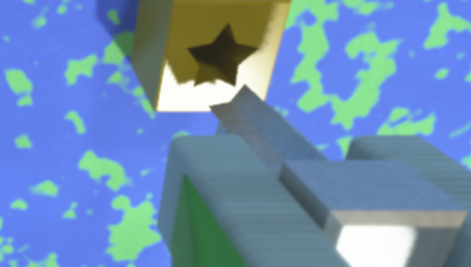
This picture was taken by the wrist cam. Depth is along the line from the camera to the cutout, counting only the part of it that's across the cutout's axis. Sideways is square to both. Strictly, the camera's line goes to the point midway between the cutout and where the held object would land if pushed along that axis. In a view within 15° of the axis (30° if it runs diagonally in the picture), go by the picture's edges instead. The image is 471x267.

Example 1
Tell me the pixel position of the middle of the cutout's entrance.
(220, 59)

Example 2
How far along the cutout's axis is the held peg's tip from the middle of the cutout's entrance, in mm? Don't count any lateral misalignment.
8 mm

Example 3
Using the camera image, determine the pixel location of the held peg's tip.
(237, 115)

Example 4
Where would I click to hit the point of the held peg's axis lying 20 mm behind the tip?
(302, 185)

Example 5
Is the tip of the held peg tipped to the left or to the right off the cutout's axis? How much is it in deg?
3 degrees left

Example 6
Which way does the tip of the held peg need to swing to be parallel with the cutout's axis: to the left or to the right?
right

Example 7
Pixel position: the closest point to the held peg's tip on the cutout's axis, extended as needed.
(240, 83)

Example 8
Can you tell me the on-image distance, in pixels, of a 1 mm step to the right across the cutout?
7.7

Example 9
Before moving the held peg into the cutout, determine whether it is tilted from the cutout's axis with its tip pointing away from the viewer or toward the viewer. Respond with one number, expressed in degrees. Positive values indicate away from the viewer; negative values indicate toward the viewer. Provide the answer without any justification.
3

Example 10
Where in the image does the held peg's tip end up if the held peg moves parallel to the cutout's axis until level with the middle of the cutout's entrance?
(218, 89)

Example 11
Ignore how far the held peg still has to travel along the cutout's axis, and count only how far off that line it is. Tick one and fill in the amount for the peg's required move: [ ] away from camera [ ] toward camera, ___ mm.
Toward camera, 4 mm

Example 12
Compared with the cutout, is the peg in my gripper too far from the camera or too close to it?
It's too far from the camera.

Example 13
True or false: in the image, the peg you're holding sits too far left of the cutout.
True

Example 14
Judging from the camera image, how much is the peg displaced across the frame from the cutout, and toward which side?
3 mm toward the left
